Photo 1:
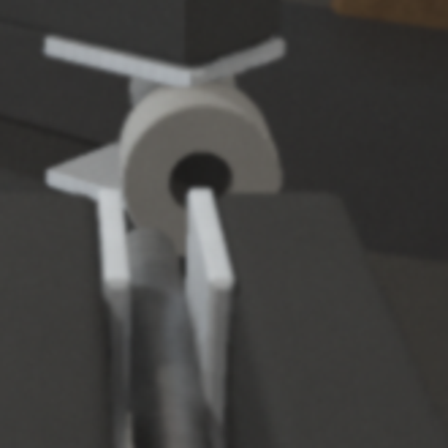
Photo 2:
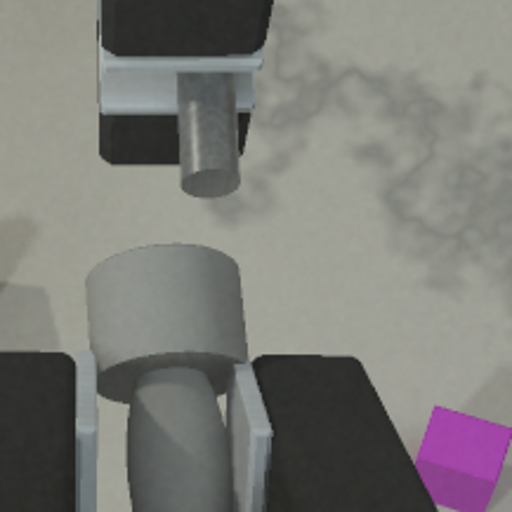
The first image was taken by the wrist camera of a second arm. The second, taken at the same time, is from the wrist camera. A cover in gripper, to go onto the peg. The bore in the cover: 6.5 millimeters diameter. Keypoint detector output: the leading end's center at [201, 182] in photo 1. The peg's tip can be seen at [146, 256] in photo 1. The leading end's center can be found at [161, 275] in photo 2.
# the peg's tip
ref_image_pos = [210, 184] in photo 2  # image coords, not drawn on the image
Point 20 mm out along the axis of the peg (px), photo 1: [136, 186]
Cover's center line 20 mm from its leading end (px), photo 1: [190, 130]
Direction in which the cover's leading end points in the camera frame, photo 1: [-0.03, 0.33, -0.94]
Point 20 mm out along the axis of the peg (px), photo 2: [219, 368]
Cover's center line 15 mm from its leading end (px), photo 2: [174, 413]
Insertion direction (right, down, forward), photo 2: [-0.02, -0.95, 0.33]
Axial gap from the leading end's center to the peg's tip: 7.4 mm
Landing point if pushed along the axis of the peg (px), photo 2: [159, 211]
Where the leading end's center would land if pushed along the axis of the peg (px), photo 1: [207, 209]

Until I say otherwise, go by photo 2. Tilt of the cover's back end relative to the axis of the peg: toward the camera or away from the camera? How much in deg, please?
2° away

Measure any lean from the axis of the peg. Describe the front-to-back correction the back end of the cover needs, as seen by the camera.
Leaning toward the camera

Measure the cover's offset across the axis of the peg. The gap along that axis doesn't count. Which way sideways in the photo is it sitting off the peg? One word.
left

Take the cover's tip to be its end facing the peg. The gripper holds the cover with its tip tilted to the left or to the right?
The tip is tilted to the left.

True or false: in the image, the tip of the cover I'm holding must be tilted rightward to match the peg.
True

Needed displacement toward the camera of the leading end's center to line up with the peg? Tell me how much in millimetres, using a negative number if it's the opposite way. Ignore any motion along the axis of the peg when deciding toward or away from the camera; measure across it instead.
5.3

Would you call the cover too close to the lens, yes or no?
No
